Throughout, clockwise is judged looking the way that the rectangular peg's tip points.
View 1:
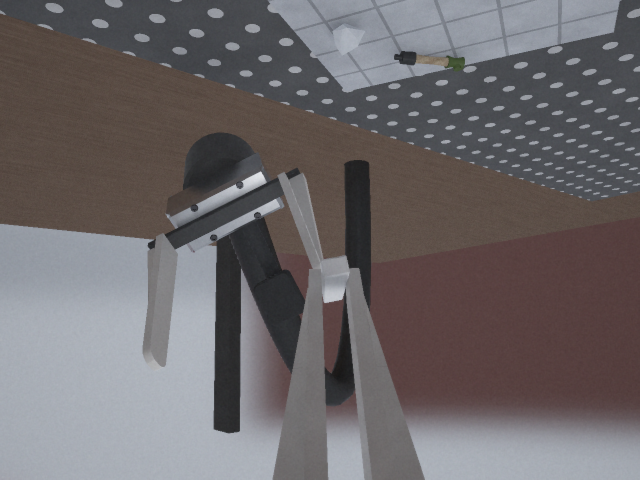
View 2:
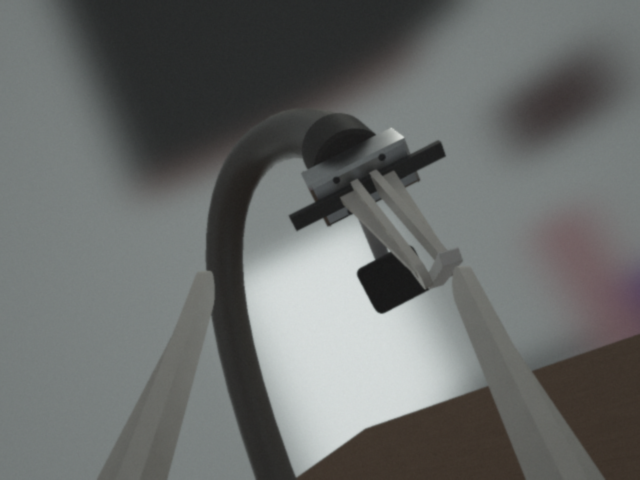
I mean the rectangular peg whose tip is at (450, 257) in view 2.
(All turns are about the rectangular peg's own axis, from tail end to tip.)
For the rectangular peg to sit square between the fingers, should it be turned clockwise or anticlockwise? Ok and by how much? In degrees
10° clockwise

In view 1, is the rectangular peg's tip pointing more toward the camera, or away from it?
Away
